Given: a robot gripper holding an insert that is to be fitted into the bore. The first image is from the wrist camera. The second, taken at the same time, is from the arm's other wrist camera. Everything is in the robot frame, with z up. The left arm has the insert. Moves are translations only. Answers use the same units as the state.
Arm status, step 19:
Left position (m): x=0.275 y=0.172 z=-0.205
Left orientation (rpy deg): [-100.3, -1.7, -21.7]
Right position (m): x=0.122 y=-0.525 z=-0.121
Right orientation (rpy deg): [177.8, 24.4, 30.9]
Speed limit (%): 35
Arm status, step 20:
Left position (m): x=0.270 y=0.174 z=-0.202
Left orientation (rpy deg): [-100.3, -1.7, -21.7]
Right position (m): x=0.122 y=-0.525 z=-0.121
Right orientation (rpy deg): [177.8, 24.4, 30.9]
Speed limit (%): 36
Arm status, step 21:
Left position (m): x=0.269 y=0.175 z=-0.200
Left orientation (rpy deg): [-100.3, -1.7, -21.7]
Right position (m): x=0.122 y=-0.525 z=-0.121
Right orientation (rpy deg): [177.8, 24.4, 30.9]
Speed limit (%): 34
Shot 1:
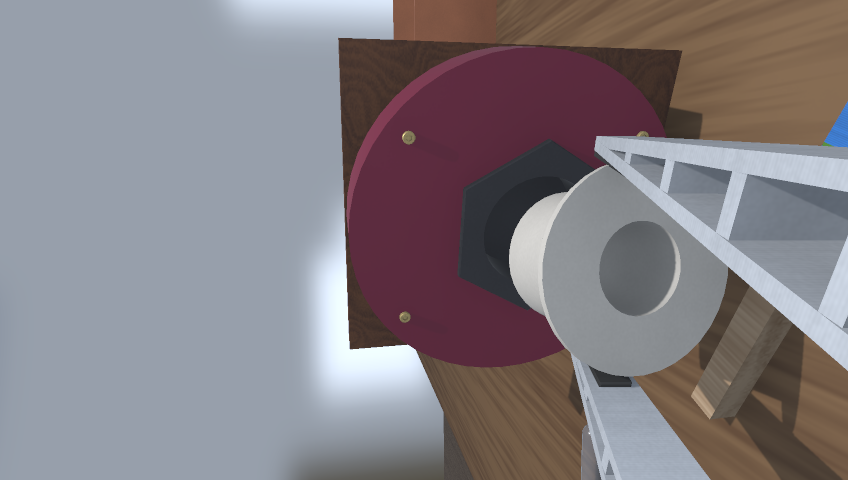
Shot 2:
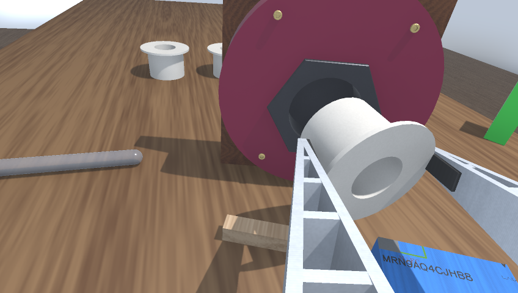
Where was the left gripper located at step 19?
x=0.275 y=0.172 z=-0.205
